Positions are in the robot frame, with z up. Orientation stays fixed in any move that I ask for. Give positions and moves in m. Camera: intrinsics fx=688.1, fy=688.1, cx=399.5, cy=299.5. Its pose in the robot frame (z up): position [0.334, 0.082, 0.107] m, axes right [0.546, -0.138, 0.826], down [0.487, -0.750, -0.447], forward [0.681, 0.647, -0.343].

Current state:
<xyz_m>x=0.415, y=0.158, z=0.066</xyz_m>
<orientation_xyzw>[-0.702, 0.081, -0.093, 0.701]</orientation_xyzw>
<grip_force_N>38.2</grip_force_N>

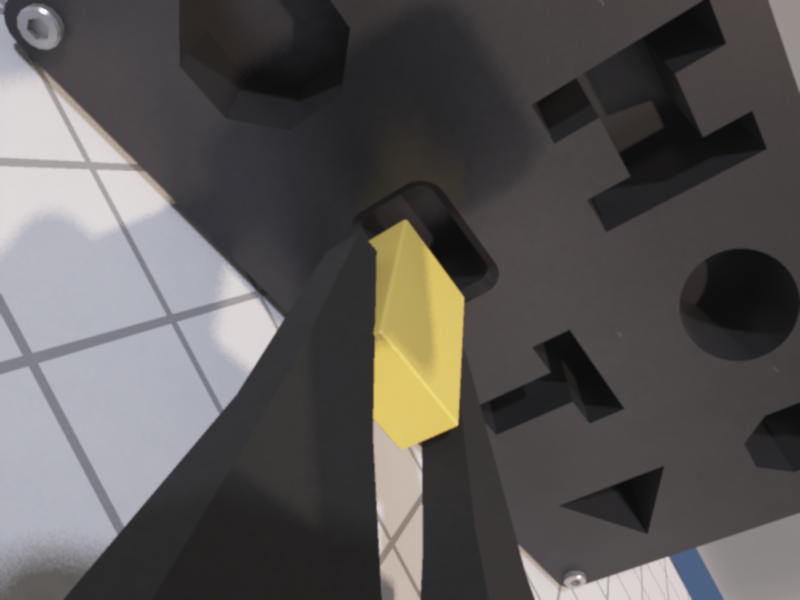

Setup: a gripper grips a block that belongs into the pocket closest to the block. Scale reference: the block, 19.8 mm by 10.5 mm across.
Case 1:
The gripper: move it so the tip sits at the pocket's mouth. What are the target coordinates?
x=0.416, y=0.161, z=0.069
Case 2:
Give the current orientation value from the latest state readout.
[-0.702, 0.081, -0.093, 0.701]
